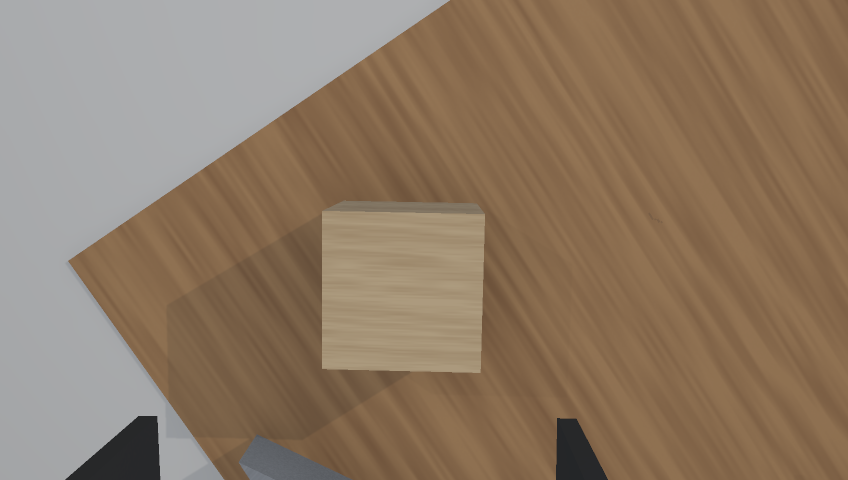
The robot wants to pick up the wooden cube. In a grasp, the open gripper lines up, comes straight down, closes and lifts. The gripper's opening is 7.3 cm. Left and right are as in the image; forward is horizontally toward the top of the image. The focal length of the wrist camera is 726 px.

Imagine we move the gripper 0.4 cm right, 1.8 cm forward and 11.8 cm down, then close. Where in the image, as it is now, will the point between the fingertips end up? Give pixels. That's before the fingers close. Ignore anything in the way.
[406, 274]

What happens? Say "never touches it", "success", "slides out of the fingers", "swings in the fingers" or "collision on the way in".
success

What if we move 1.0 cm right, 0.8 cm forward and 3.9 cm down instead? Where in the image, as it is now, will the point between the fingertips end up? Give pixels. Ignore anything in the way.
[415, 369]

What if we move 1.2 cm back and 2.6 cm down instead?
[370, 472]
